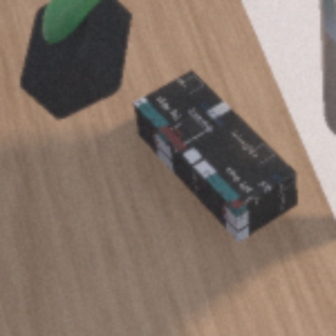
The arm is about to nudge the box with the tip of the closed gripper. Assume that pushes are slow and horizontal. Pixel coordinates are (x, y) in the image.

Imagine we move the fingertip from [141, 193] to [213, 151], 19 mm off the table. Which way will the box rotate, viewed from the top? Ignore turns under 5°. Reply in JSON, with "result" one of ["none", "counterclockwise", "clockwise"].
{"result": "counterclockwise"}
